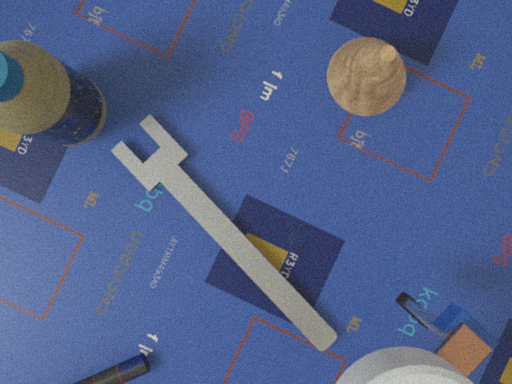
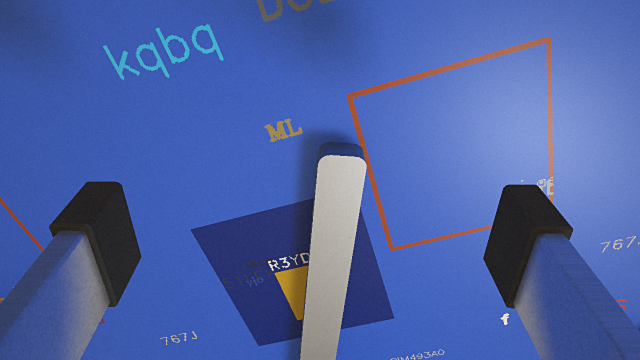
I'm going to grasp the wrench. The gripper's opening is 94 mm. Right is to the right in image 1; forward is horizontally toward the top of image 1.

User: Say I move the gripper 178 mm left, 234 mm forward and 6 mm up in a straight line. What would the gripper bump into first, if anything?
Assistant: The bottle
